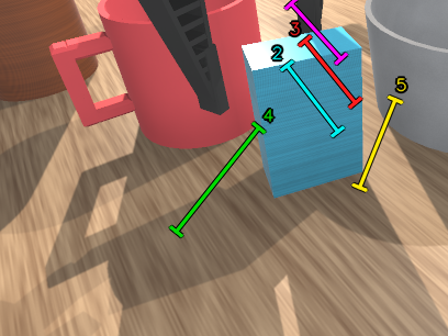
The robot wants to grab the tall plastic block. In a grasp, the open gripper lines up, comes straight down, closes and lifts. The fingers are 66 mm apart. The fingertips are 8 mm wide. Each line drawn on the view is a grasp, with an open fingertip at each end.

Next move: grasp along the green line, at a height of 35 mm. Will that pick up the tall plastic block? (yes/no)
no
